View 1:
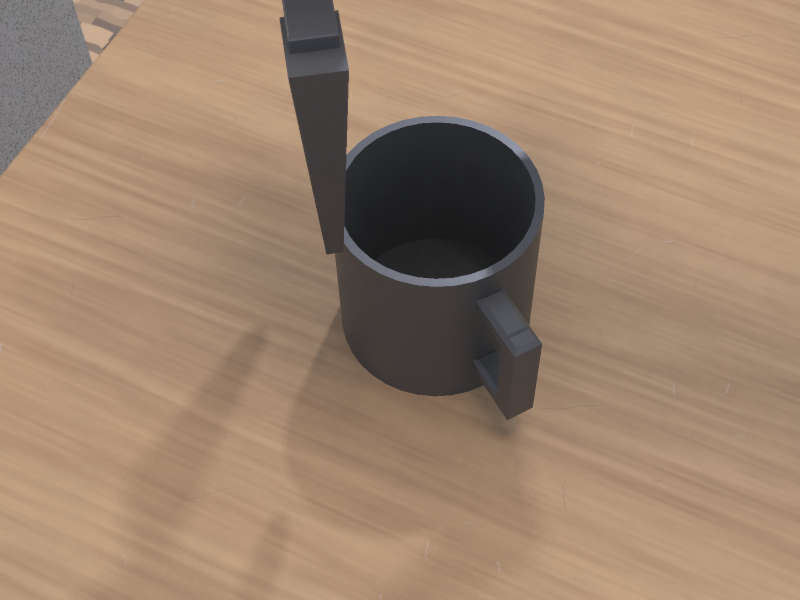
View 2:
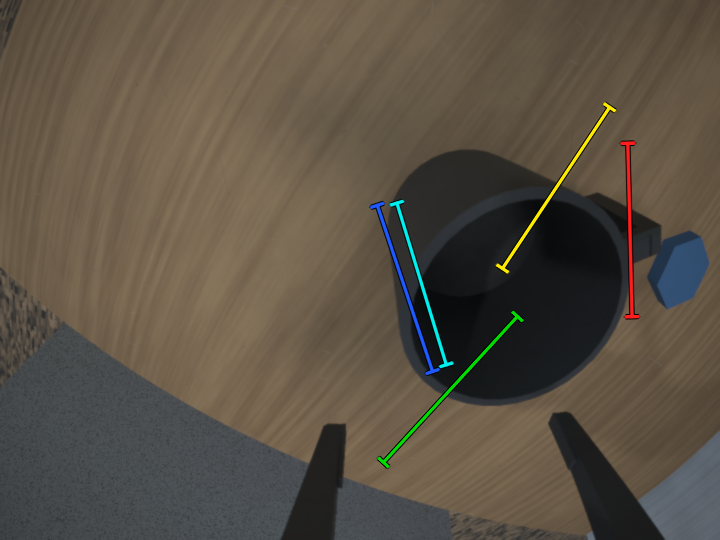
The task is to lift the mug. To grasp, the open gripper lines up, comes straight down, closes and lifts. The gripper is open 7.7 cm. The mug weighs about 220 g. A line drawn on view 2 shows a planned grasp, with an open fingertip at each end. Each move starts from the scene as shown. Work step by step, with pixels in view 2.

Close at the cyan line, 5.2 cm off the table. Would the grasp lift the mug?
Open fingertips: [396, 203] and [446, 364]
Way in: clear.
The fingers overlap it by 3.2 cm from their tips.
They meet a corner or a slope.
That's too steep for friction to hold.
Answer: No.

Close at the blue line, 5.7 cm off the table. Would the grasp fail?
Open fingertips: [377, 205] and [432, 371]
Way in: clear.
The fingers overlap it by 2.7 cm from their tips.
They meet a corner or a slope.
That's too steep for friction to hold.
Answer: Yes

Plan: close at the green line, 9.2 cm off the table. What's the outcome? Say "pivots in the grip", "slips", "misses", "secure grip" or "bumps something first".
Open fingertips: [383, 462] and [517, 316]
Way in: clear.
Between the pads: nothing. They close 0.9 cm short of it.
Answer: misses
